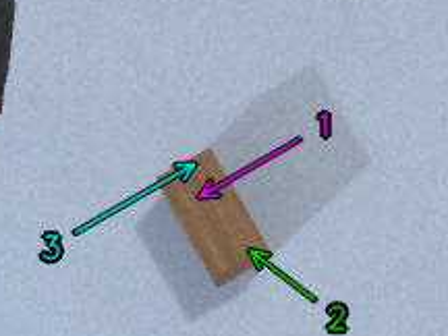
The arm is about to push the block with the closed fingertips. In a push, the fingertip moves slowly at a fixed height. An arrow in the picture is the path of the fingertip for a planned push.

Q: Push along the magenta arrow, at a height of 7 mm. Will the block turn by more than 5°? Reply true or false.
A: true

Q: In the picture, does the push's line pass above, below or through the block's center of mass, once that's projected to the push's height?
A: Above it

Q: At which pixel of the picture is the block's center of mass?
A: (213, 219)
